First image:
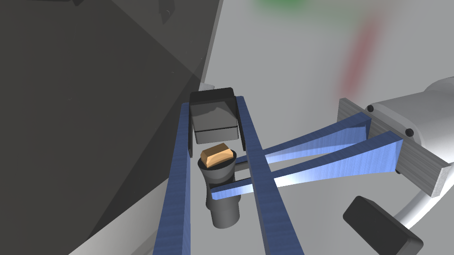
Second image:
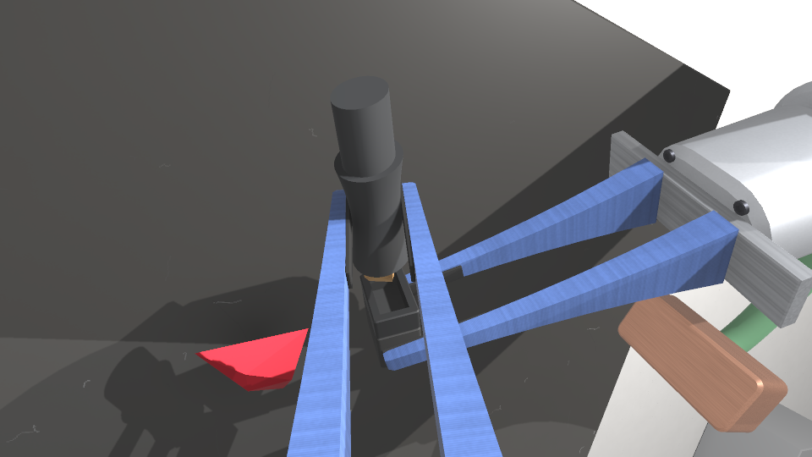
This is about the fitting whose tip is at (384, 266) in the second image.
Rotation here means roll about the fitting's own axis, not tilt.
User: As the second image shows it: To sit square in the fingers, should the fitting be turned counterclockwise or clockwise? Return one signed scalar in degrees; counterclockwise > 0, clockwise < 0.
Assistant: +13

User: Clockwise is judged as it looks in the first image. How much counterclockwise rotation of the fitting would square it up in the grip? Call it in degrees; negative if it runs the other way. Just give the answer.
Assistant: -13
